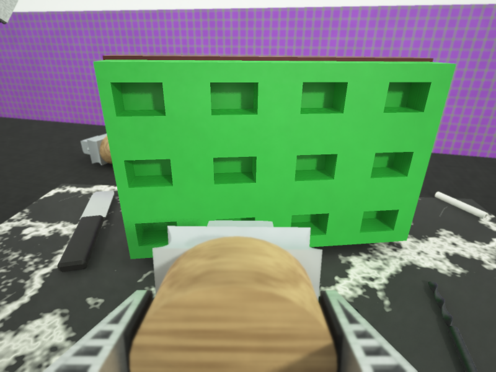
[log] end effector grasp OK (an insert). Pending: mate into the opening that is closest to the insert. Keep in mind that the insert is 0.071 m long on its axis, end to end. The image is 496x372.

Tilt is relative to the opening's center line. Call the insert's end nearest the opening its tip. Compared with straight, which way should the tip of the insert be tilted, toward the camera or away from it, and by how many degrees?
Toward the camera, 12°
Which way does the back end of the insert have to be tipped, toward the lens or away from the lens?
Away from the lens
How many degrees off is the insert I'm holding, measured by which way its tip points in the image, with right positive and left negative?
5°
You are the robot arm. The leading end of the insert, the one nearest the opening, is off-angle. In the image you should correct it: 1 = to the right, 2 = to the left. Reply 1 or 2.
2
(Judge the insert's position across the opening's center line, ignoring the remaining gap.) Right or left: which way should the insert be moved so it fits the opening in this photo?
right
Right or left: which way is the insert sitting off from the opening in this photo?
left
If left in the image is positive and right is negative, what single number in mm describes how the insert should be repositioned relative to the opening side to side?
-4 mm
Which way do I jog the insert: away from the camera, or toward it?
toward
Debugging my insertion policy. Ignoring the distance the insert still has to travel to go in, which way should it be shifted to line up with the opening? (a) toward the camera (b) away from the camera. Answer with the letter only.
a
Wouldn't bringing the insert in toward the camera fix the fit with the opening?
Yes
